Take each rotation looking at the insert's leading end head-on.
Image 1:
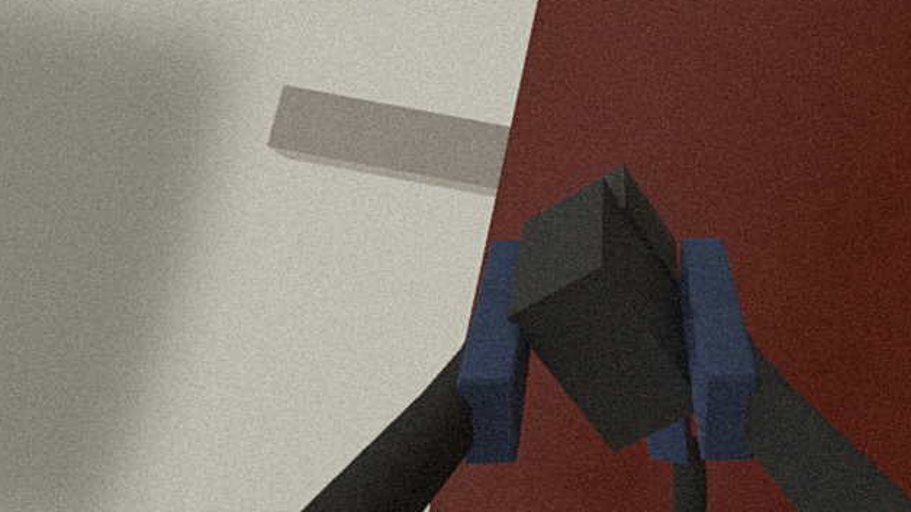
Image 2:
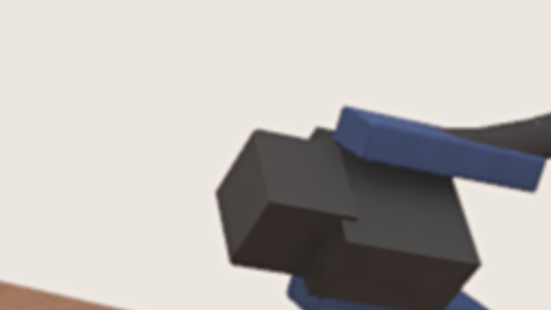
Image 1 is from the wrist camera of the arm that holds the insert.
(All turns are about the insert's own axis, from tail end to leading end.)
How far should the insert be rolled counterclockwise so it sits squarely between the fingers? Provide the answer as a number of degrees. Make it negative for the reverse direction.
+32
